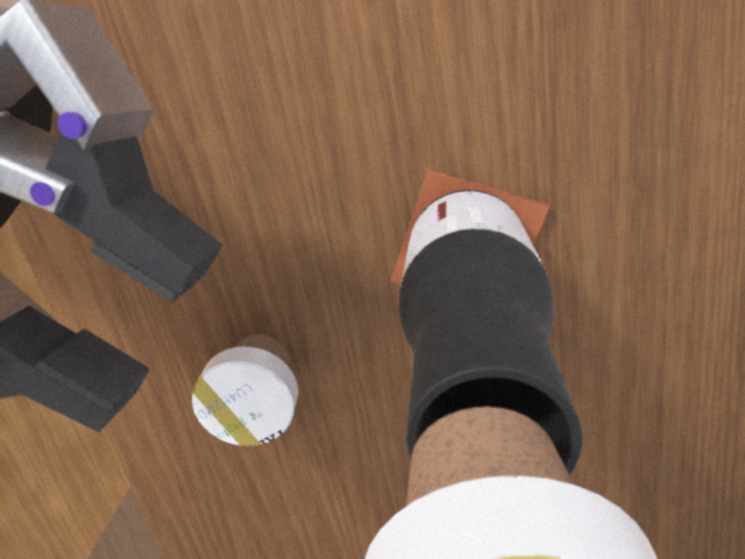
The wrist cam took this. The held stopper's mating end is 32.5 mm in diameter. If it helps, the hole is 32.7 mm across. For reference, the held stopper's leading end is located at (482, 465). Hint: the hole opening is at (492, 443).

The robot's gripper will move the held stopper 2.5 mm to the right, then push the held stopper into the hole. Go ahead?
No. Swing the held stopper's back end 3.6° to the left and 3.7° nearer to the camera, pivoting on its leading end. Then make that move, and push it straight in.
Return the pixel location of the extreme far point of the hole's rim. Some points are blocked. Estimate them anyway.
(499, 502)
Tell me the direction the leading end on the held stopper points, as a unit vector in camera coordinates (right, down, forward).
[0.05, -0.41, 0.91]
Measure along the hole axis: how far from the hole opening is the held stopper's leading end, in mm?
7.4 mm
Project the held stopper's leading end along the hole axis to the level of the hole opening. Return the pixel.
(480, 442)
